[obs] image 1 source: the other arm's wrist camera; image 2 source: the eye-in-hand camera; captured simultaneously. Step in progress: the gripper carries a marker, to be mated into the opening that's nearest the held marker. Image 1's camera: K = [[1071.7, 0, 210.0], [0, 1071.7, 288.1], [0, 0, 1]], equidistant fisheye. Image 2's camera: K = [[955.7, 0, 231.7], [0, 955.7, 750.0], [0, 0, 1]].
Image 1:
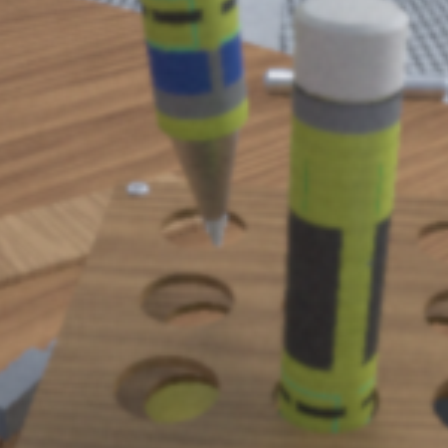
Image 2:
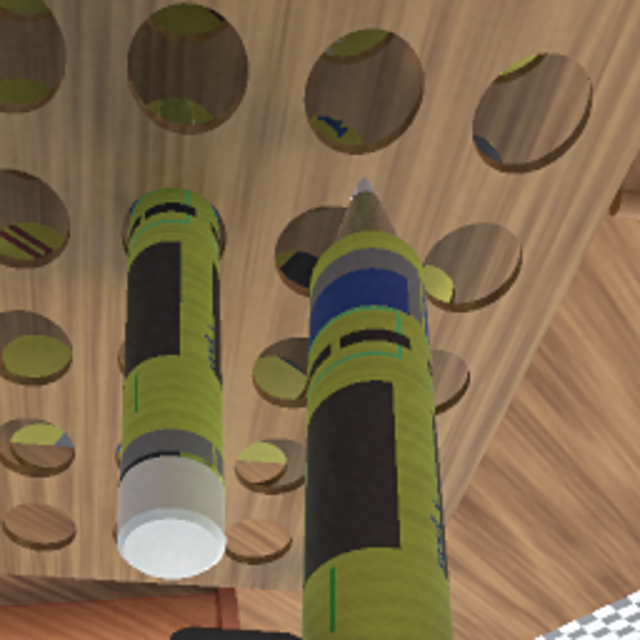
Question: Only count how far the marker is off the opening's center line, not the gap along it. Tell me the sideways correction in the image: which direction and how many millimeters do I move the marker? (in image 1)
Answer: Left, 5.7 mm
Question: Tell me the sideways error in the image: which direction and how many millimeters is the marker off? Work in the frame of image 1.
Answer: Right, 5.7 mm
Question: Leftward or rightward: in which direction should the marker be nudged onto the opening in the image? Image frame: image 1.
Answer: Leftward
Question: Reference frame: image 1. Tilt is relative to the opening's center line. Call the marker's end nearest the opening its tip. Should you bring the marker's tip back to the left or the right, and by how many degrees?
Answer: The left, 6°
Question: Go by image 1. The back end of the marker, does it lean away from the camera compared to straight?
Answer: No
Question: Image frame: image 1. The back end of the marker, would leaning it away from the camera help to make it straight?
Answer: Yes
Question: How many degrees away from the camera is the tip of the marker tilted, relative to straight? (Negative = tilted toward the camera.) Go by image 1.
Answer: 5°
